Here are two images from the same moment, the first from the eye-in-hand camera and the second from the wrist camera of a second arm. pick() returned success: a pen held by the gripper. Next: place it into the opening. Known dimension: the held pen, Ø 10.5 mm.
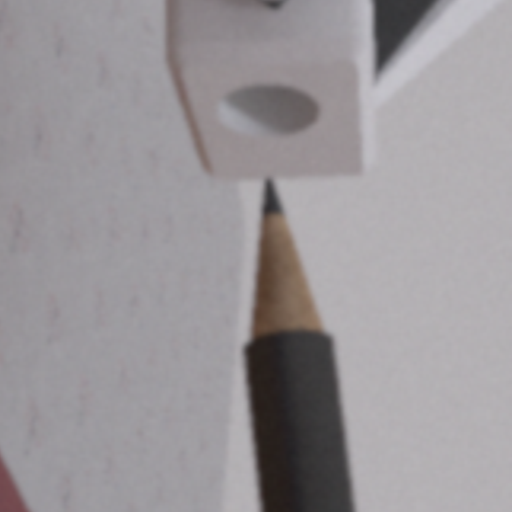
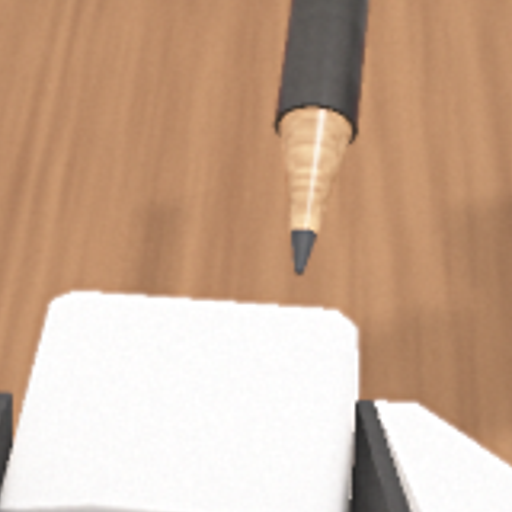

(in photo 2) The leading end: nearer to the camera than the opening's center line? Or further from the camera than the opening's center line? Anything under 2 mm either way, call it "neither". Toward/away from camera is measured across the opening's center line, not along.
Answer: neither

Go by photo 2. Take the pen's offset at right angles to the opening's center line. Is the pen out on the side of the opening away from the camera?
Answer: No

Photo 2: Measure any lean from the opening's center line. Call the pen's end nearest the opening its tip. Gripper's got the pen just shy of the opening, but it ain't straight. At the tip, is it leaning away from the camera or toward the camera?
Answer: Away

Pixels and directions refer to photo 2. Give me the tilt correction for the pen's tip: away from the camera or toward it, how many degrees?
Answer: Toward the camera, 5.2°

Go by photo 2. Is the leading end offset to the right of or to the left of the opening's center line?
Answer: right

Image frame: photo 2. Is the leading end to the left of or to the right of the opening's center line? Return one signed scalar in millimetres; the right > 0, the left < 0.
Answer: +4.6

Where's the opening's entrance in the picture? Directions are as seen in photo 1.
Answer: (268, 111)

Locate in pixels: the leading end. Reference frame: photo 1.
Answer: (268, 180)

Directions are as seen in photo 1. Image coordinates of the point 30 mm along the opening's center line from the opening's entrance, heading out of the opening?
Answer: (273, 345)

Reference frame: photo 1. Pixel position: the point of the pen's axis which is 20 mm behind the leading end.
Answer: (288, 342)

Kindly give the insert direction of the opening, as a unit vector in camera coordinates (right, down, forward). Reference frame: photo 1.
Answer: [-0.04, -0.97, 0.23]

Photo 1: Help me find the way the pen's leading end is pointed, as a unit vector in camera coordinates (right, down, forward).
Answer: [-0.13, -0.96, 0.23]

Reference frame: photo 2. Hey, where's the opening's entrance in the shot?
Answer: (247, 356)

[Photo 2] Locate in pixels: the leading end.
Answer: (299, 272)

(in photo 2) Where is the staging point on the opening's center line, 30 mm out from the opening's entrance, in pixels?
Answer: (278, 147)

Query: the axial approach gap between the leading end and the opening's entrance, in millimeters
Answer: 11.3

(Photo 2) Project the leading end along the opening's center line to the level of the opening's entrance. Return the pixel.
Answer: (288, 358)

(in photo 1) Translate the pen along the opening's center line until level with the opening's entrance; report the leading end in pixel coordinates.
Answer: (266, 92)
